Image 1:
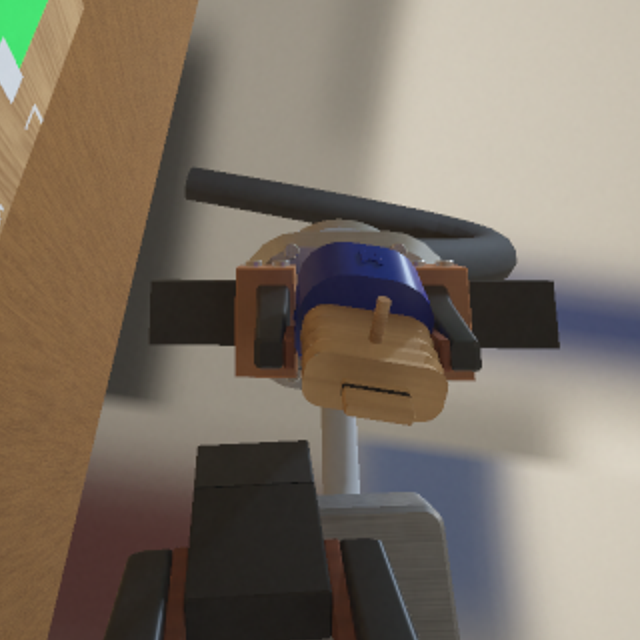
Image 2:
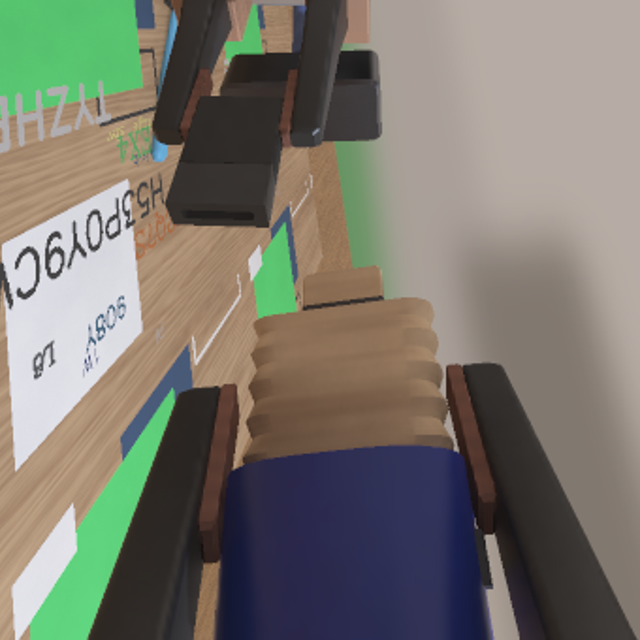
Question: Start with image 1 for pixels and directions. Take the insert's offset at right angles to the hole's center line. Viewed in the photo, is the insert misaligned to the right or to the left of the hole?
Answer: Right
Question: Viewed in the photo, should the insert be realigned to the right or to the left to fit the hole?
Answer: Left
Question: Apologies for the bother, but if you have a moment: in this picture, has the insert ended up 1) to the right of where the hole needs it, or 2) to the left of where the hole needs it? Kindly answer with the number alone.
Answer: 1
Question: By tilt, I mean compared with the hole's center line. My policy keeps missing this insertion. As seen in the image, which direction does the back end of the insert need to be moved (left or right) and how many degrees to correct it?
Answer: Left, 5 degrees
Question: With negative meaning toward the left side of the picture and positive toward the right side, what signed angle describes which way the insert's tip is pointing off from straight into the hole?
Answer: -5°
